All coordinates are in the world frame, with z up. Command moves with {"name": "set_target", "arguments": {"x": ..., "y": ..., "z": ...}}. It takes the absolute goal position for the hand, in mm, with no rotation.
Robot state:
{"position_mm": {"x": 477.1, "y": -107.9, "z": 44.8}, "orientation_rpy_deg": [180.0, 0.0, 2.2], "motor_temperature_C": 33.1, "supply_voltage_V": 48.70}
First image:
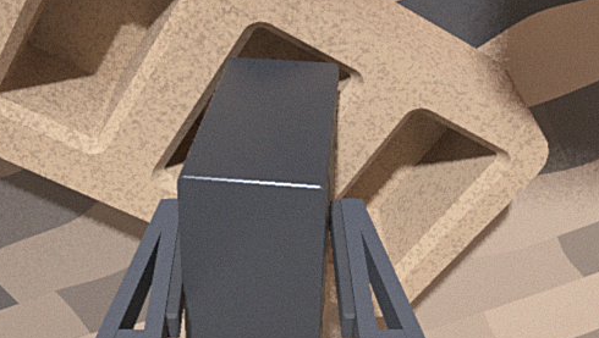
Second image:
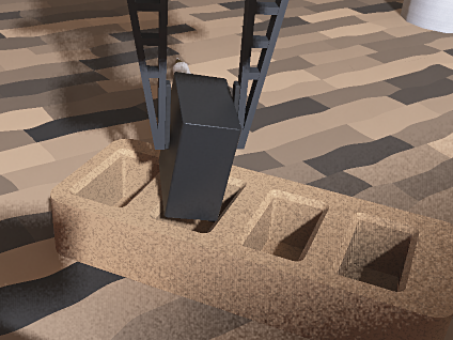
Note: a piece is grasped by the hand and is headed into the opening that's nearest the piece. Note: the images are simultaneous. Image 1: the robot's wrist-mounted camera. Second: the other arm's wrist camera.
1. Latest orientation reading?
[180.0, 0.0, 2.2]
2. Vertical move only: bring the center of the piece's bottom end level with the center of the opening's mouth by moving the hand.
{"name": "set_target", "arguments": {"x": 477.1, "y": -107.9, "z": 42.1}}
